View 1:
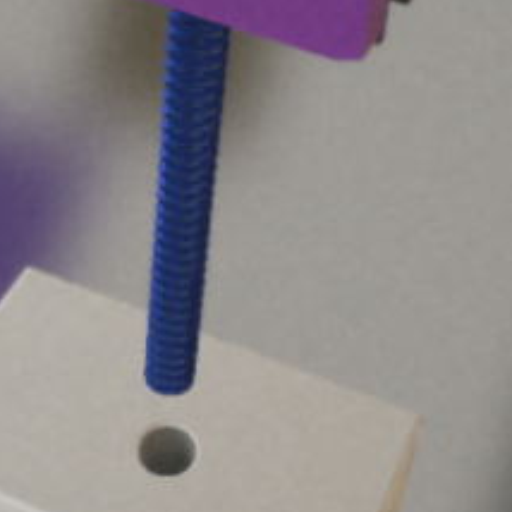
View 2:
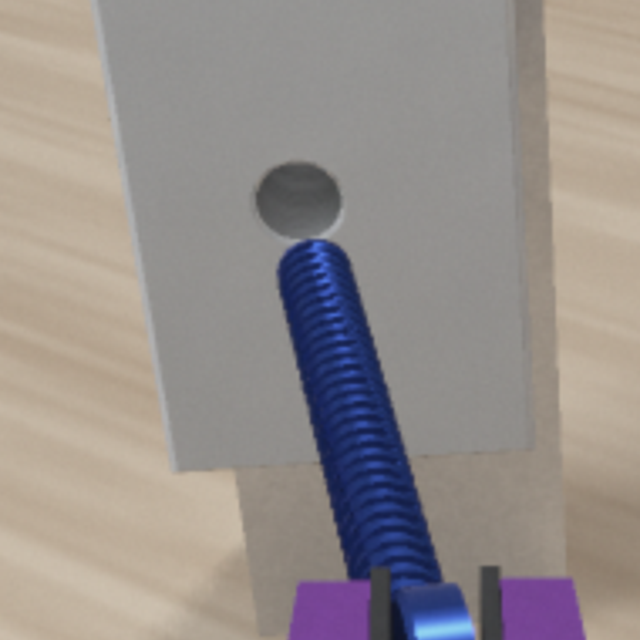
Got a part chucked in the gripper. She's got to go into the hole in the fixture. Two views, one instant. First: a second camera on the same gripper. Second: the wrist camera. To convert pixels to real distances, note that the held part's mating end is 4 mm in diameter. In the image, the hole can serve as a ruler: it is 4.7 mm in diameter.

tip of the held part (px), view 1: [169, 379]
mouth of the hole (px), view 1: [167, 449]
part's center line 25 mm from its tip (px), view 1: [193, 97]
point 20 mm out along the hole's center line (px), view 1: [164, 284]
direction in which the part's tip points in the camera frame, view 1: [-0.07, 0.81, 0.59]
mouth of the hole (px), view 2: [298, 204]
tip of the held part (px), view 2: [313, 269]
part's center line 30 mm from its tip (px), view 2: [406, 619]
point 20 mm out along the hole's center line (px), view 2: [283, 405]
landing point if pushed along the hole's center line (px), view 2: [317, 197]
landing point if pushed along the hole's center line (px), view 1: [170, 437]

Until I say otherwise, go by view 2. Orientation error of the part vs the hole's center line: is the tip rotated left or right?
left

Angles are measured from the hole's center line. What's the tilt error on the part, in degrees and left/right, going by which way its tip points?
9° left

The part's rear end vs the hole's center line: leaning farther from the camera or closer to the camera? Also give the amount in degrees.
closer, 2°
